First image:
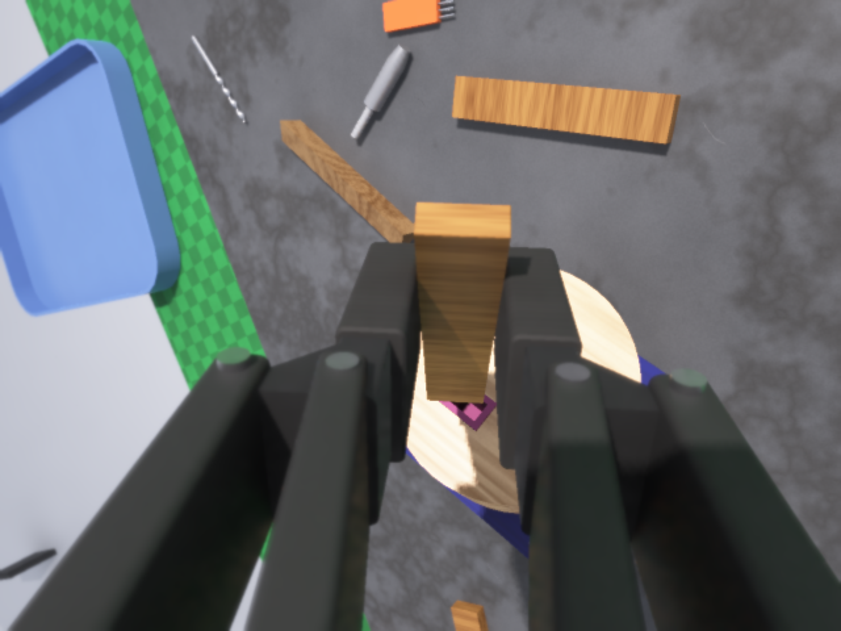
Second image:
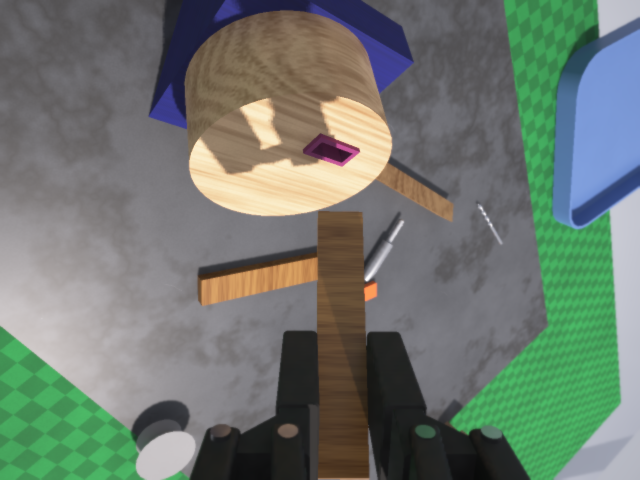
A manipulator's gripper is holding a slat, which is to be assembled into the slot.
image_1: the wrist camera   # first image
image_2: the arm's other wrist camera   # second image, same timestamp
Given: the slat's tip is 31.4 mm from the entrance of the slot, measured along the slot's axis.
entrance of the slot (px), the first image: (461, 397)
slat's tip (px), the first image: (455, 391)
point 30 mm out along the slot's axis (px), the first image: (446, 374)
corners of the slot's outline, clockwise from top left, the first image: (449, 374), (487, 404), (474, 421), (436, 390)
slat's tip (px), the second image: (339, 214)
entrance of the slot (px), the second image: (332, 152)
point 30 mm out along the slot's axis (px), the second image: (346, 217)
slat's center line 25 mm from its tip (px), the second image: (340, 280)
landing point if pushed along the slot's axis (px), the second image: (325, 145)
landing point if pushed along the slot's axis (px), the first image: (470, 413)
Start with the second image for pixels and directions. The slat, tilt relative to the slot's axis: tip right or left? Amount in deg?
10° right
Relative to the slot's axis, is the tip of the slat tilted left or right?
right
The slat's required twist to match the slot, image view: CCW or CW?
CW
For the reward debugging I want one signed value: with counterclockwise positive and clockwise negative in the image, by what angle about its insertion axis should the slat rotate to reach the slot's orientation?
-38°
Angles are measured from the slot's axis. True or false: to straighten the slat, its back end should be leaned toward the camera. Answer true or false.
true
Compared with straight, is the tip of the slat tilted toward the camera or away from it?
The tip is tilted 4° toward the camera.
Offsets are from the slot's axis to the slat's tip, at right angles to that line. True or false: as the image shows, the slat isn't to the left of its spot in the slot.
False
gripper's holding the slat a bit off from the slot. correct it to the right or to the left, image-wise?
to the right
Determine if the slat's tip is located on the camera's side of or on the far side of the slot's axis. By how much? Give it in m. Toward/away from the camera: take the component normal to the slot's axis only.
0.006 m to the camera's side
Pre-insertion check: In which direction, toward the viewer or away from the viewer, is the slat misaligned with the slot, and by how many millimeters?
Toward the viewer, 6 mm
